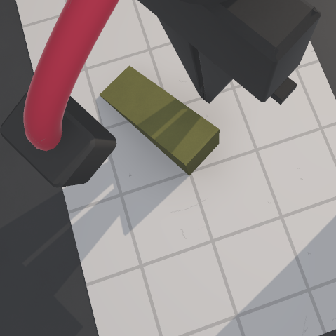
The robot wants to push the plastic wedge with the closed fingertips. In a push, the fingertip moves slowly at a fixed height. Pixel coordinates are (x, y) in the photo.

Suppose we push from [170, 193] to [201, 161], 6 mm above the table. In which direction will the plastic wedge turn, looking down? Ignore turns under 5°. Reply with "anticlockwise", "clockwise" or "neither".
anticlockwise
